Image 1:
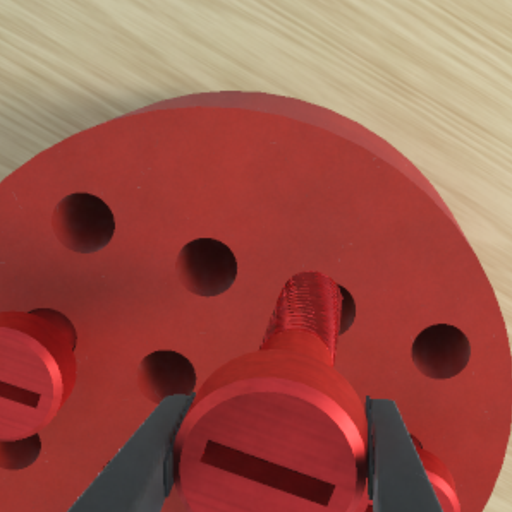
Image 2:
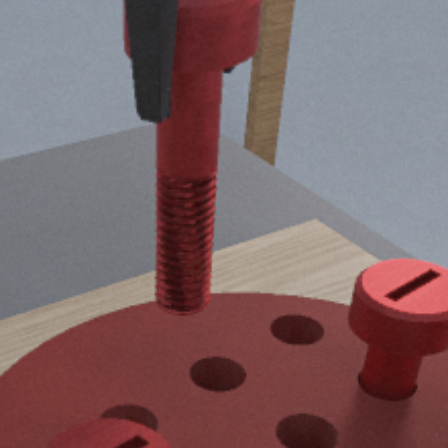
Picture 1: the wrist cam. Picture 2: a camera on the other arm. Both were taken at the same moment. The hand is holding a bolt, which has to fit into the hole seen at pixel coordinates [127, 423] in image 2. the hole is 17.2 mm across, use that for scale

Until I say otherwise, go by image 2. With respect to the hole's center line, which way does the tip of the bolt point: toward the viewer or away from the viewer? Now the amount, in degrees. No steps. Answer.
Away, 2°

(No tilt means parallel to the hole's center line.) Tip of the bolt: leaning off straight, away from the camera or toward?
Away

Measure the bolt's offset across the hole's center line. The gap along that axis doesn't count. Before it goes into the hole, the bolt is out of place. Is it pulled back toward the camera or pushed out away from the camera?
Pushed out

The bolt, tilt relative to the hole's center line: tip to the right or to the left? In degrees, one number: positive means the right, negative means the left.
1

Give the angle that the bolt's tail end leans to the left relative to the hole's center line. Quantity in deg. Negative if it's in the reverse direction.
1
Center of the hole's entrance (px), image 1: (206, 267)
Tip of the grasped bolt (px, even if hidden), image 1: (311, 299)
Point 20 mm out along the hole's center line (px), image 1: (193, 290)
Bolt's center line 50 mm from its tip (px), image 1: (290, 384)
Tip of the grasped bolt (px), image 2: (182, 300)
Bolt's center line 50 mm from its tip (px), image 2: (187, 129)
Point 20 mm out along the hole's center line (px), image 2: (127, 367)
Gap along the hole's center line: 24.3 mm
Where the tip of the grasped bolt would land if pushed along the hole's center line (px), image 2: (178, 367)
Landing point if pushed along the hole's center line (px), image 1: (314, 271)
